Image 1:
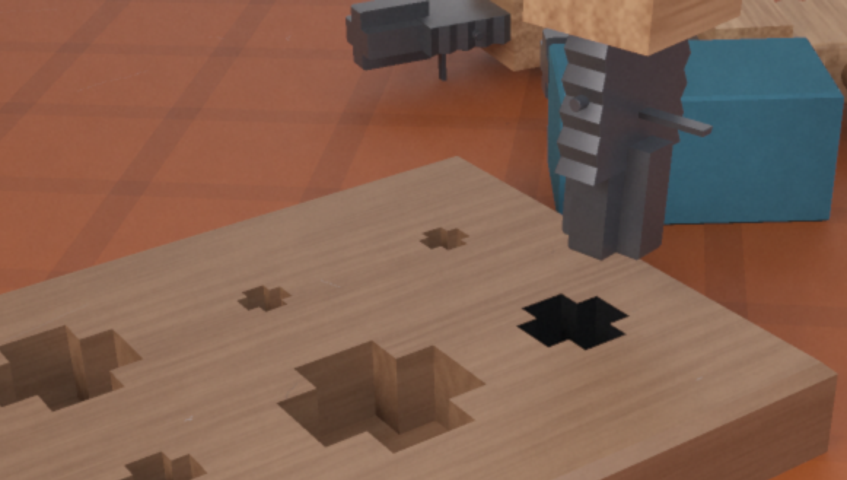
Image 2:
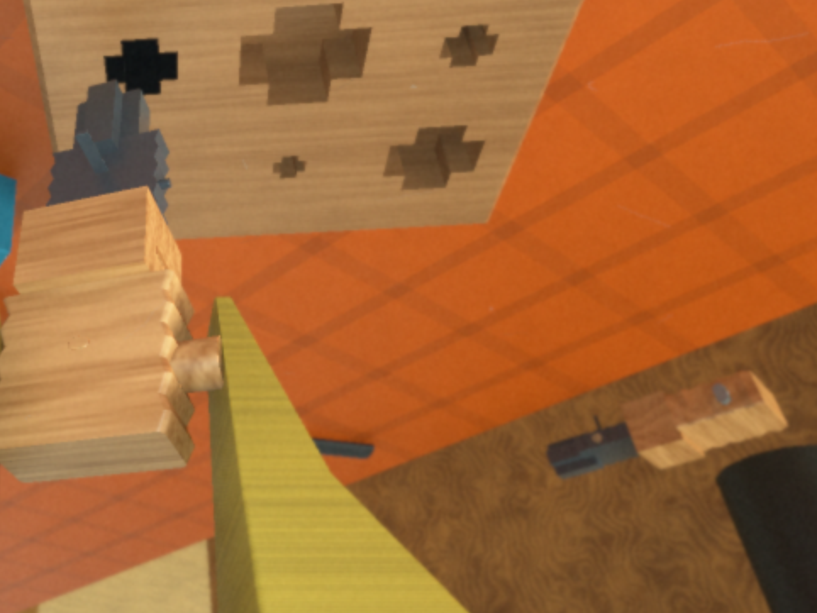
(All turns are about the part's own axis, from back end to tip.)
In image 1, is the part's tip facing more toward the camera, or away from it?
away
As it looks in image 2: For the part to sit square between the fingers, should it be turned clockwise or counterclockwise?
clockwise
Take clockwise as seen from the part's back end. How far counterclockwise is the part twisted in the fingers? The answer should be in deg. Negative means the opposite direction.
21
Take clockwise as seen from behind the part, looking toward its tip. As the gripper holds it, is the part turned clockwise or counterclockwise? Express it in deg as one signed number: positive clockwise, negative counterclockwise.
-21
